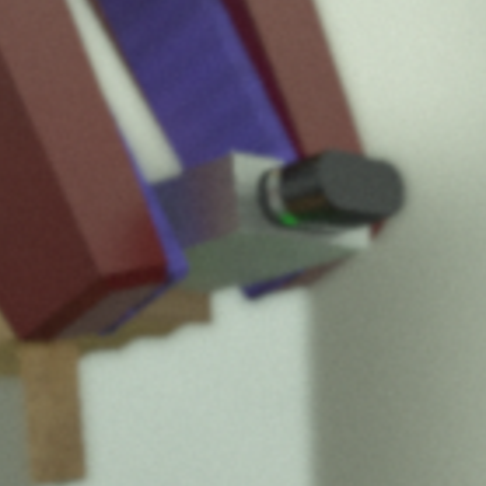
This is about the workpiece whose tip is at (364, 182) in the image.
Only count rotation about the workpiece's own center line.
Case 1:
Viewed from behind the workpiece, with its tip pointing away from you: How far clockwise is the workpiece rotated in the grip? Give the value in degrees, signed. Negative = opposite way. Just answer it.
-13

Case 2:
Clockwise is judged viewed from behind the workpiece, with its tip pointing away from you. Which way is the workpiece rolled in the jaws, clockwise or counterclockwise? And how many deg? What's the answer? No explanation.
counterclockwise, 13°

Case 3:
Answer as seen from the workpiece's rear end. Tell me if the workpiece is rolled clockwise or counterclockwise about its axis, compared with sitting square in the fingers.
counterclockwise
